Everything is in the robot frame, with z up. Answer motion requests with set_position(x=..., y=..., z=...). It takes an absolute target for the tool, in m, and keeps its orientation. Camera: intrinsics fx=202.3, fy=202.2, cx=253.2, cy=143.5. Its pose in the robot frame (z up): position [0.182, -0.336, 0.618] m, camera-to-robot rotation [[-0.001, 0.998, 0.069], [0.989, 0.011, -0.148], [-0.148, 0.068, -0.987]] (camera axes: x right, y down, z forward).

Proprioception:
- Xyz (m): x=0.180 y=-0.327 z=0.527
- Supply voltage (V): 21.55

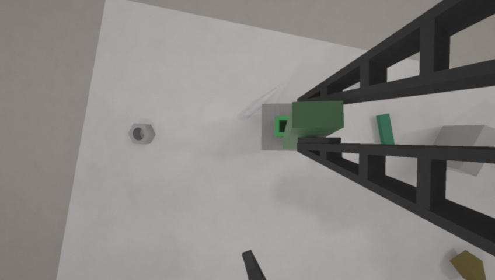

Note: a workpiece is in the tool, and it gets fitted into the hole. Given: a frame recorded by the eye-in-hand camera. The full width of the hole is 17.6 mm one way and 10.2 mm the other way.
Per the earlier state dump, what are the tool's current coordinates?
x=0.180 y=-0.327 z=0.527

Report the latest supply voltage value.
21.55 V

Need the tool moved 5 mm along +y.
set_position(x=0.180, y=-0.322, z=0.527)
